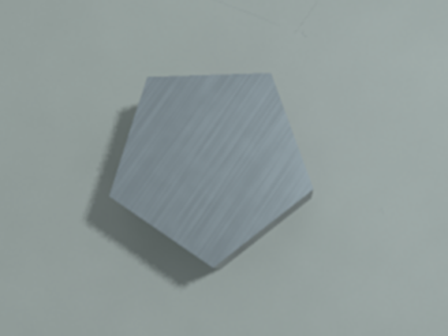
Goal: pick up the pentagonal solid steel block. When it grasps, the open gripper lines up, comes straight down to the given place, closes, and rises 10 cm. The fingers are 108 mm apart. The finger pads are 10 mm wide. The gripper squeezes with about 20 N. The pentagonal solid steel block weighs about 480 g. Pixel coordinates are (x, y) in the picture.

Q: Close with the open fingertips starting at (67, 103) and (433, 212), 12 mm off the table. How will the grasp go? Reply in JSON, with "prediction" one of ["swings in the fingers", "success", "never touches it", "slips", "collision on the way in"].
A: {"prediction": "success"}
